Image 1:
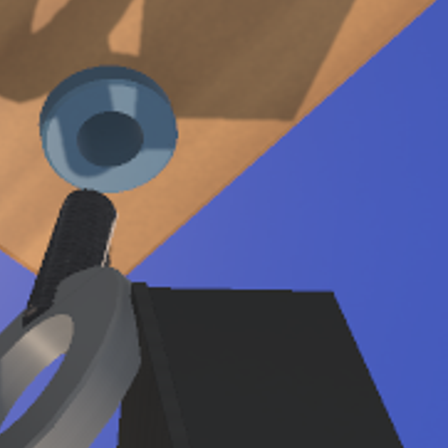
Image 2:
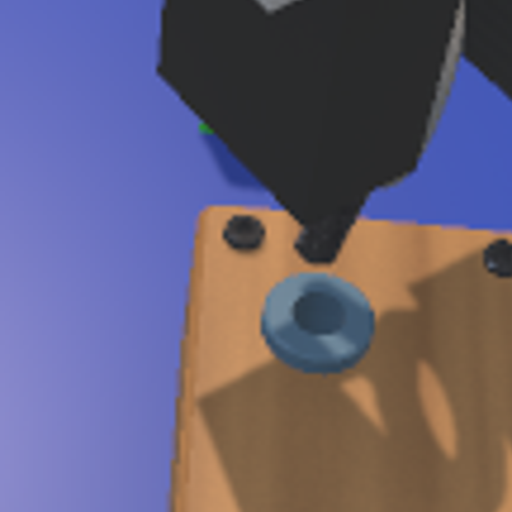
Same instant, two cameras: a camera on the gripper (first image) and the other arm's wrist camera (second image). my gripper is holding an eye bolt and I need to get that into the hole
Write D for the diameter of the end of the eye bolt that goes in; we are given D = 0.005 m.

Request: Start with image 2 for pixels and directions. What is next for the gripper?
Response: Tilt the eye bolt's back end 12° to the left and 13° nearer to the camera, pivoting on its leading end. Shift the eye bolt 2 mm to the right and 5 mm nearer to the camera. Then slide it straight in.
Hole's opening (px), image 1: (110, 139)
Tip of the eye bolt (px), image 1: (89, 210)
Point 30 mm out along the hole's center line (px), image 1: (169, 374)
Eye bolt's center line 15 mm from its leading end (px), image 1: (56, 315)
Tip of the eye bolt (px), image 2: (314, 252)
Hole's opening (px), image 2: (319, 313)
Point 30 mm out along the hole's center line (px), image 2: (363, 124)
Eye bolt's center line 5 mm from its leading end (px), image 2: (331, 218)
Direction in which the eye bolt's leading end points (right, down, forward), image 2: [-0.27, 0.73, 0.63]
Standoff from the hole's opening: 4 mm
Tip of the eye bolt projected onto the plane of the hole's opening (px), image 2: (308, 277)
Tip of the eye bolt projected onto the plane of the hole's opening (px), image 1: (83, 181)

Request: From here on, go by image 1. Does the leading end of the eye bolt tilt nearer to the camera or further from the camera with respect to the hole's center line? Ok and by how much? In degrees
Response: 5° further

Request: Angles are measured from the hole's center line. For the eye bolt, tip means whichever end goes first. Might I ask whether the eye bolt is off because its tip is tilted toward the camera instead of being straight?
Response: No

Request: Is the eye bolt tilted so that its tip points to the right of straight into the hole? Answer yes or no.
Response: yes

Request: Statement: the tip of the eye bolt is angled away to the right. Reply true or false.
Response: true
